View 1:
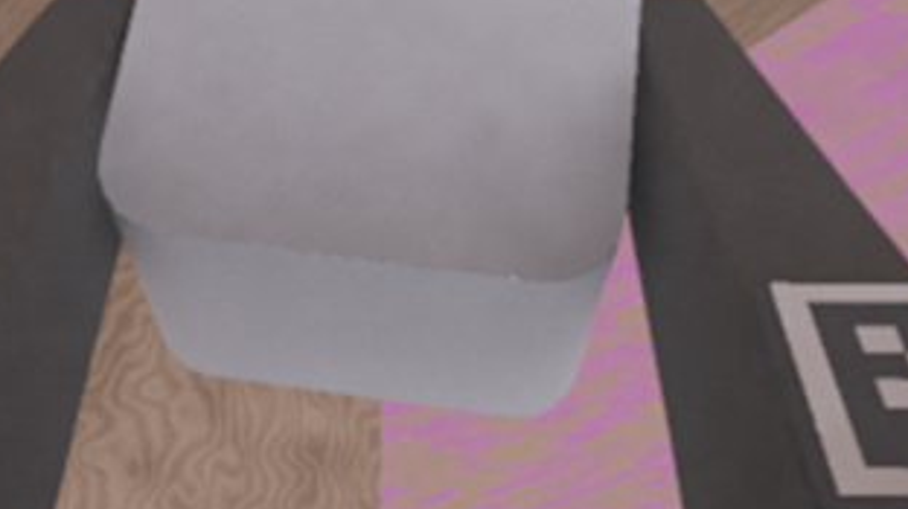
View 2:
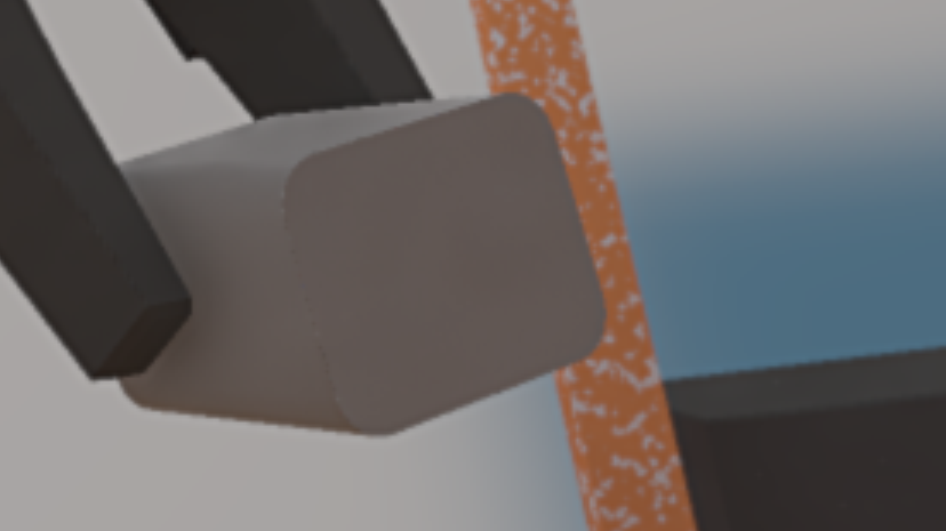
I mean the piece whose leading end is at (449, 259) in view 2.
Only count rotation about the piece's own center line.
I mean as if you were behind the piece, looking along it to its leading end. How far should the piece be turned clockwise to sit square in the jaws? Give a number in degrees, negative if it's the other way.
-7.1

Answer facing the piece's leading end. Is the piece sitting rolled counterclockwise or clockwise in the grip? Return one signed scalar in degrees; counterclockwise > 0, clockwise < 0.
7.1

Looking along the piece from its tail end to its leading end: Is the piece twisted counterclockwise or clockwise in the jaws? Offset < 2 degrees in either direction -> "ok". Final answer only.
clockwise
